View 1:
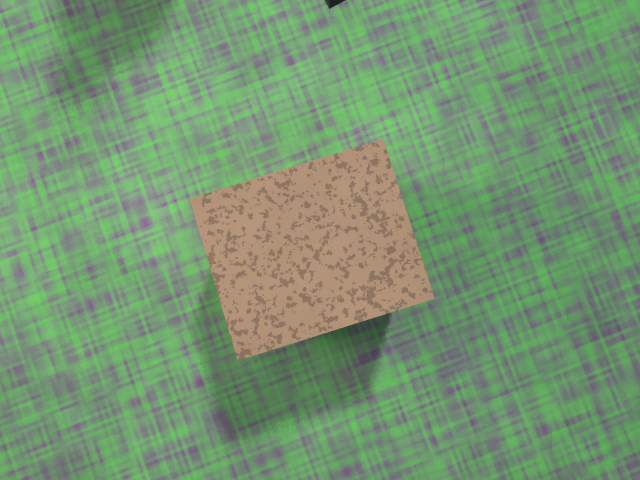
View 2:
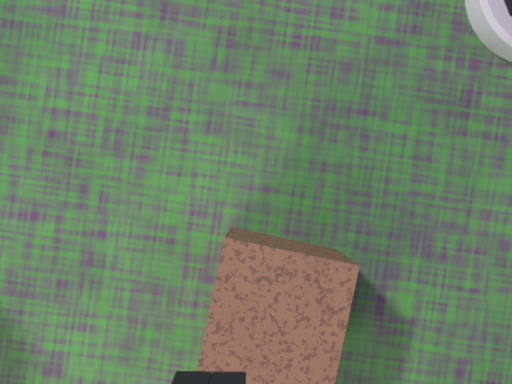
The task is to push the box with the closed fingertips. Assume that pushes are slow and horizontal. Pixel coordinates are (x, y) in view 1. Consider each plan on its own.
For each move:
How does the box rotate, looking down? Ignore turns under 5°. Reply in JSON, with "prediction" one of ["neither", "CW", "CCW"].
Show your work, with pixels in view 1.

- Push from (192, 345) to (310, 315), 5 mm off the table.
Center of mass: (312, 249)
Looking along the push, its line passes 36 mm right of the center of mass.
Pushing on the right turns it counterclockwise.
Answer: {"prediction": "CCW"}

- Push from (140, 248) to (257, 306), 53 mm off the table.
Center of mass: (312, 249)
Looking along the push, its line passes 33 mm right of the center of mass.
Pushing on the right turns it counterclockwise.
Answer: {"prediction": "CCW"}

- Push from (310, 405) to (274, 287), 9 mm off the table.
Center of mass: (312, 249)
Looking along the push, its line passes 27 mm left of the center of mass.
Pushing on the left turns it clockwise.
Answer: {"prediction": "CW"}
